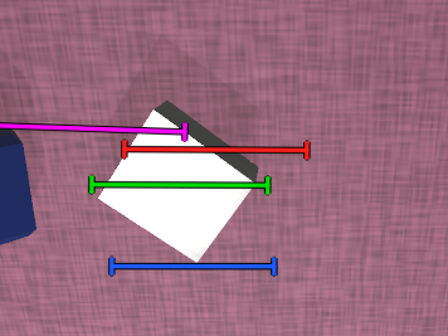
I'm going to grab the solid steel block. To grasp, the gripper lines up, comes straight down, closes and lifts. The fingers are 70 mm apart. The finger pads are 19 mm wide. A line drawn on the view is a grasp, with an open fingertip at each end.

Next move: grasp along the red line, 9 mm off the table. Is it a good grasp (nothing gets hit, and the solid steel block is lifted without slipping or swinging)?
No
